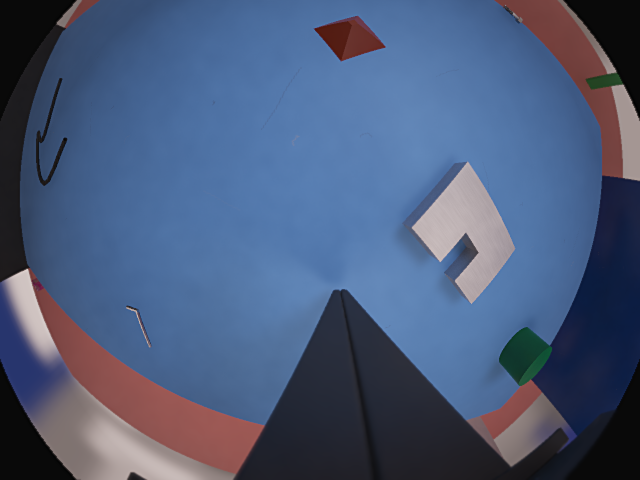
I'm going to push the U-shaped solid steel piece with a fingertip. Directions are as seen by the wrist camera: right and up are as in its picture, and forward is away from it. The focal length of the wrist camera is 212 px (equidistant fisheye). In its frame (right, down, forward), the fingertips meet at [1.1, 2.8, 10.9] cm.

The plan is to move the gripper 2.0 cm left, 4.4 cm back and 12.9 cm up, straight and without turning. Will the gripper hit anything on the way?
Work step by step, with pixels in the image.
Path of the gripper's tip: [339, 292] to [300, 30]
Height above the table: 0.9 cm to 2.0 cm
Nothing is in the way.
Answer: No.
